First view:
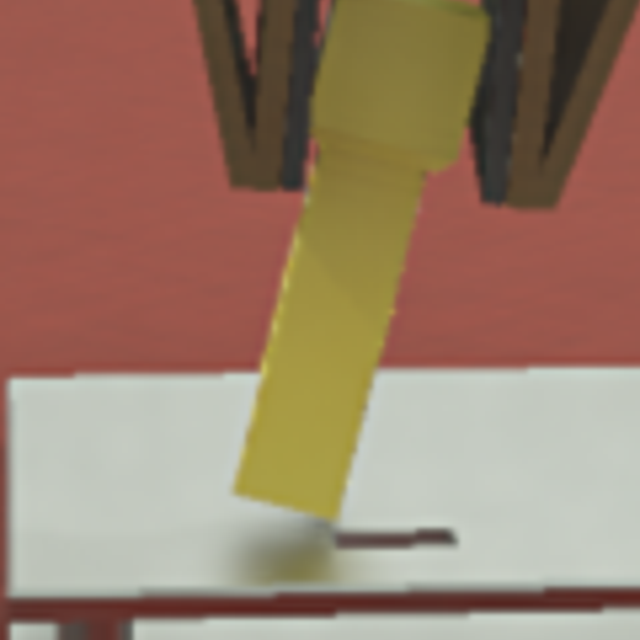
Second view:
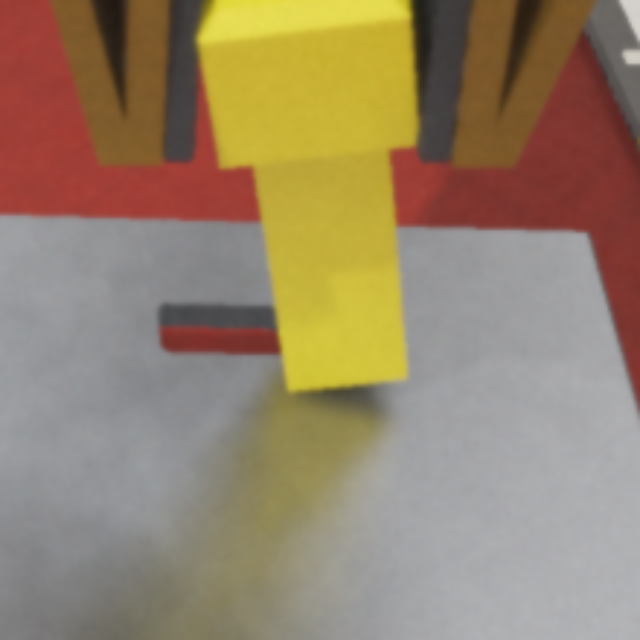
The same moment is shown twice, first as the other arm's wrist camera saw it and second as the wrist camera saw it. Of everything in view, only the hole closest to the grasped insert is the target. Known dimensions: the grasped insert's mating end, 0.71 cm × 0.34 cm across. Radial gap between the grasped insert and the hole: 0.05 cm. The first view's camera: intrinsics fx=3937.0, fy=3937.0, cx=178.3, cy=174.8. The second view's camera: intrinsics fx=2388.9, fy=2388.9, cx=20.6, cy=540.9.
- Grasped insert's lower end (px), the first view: [284, 505]
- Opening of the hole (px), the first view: [395, 538]
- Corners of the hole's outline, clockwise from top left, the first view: [330, 530], [453, 528], [461, 547], [335, 549]
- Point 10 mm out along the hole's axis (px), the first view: [395, 388]
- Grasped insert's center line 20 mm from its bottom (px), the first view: [359, 210]
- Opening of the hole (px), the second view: [223, 329]
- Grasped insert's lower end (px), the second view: [346, 362]
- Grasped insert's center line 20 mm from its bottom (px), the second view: [320, 142]
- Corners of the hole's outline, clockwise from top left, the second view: [155, 302], [285, 306], [292, 355], [161, 352]
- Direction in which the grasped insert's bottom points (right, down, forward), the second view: [0.18, 0.52, 0.83]
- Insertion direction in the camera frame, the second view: [-0.07, 0.65, 0.75]
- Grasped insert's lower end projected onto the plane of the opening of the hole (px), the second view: [342, 377]
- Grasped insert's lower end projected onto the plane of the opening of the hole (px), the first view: [284, 524]
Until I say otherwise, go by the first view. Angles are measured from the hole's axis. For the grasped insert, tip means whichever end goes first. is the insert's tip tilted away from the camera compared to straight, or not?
no
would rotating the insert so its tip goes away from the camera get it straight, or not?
yes
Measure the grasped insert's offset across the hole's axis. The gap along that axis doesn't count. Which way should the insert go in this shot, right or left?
It should go right.
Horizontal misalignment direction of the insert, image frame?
left
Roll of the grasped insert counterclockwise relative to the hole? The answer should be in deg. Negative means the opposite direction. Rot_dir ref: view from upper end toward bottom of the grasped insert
-3
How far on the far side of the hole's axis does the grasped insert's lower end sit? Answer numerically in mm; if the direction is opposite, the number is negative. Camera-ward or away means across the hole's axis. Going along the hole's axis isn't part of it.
3.3
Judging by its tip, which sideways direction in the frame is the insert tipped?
Left
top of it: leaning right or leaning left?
right
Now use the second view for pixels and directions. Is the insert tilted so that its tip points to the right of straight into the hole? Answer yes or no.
yes
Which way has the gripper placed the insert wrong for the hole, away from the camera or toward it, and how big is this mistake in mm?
Toward the camera, 2.0 mm.
